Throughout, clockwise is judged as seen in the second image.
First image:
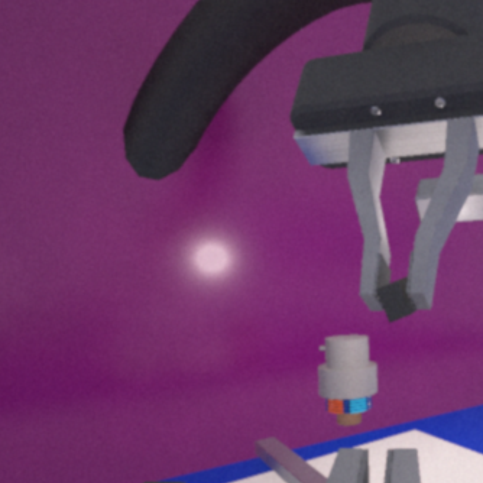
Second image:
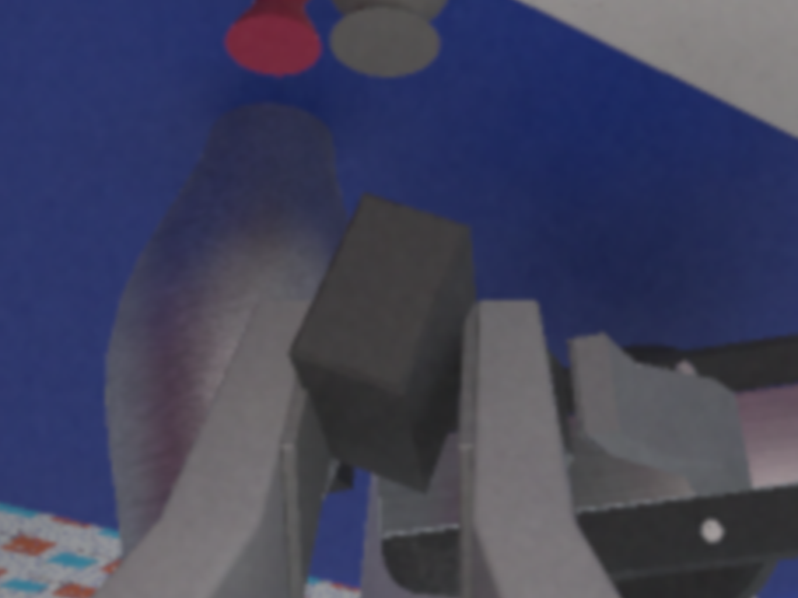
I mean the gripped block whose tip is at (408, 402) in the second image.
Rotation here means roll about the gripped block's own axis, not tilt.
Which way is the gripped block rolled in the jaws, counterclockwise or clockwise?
Clockwise
